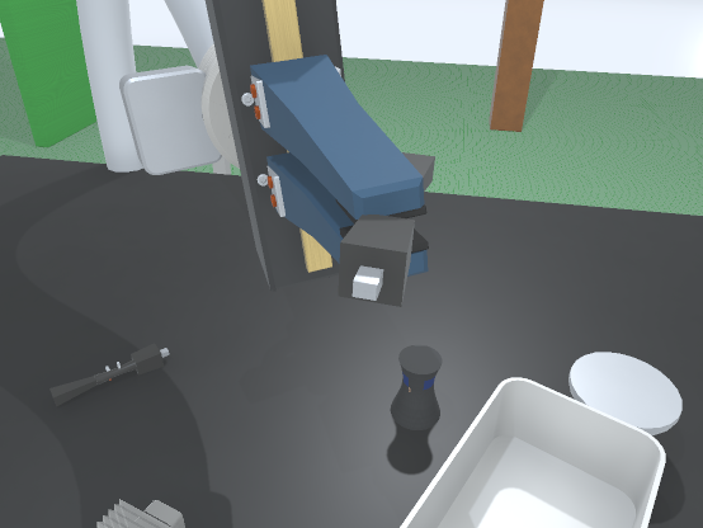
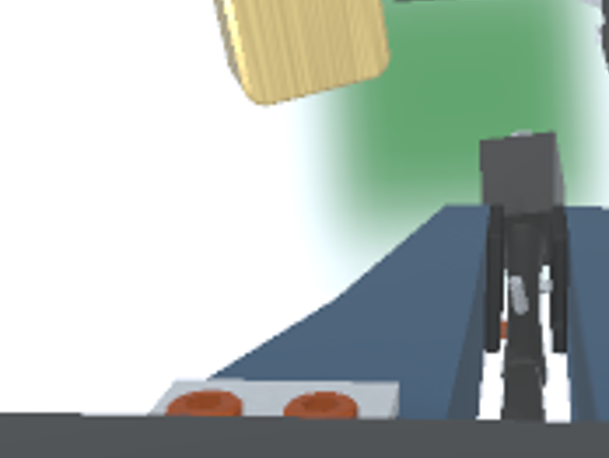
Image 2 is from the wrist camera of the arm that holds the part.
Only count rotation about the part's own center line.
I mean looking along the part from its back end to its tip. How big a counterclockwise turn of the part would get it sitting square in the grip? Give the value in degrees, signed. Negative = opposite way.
-9

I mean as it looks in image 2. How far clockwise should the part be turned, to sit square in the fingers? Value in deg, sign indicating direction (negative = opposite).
9

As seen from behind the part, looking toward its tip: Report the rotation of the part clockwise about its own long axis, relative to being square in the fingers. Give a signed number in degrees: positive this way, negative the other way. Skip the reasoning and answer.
-9
